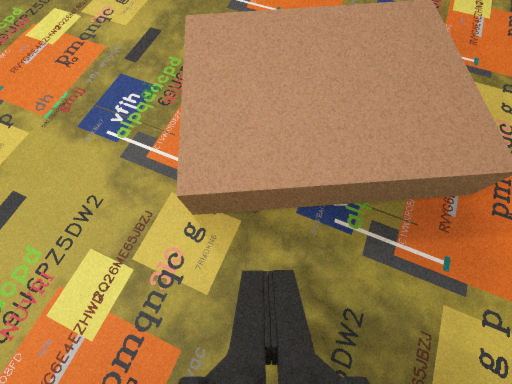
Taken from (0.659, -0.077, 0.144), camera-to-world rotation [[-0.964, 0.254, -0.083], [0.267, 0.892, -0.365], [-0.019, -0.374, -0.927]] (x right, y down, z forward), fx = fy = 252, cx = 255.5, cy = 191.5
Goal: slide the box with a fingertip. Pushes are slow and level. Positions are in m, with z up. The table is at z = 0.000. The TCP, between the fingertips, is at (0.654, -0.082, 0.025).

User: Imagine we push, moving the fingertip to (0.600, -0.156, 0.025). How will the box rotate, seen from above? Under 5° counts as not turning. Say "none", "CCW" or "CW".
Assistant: none

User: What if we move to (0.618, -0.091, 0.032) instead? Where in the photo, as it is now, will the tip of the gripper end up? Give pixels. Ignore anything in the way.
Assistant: (339, 234)

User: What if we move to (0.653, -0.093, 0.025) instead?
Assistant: (263, 254)

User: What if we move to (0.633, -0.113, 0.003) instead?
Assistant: (287, 216)

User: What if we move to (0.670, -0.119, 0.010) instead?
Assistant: (219, 219)
